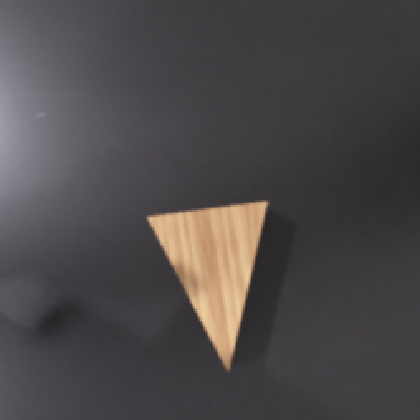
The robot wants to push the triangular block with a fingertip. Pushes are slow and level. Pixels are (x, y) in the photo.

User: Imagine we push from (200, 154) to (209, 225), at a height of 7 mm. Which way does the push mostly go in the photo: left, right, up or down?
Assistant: down

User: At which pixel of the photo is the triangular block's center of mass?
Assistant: (215, 264)

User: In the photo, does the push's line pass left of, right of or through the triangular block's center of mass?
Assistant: Through it

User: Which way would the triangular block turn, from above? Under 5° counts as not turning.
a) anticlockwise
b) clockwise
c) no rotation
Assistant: c
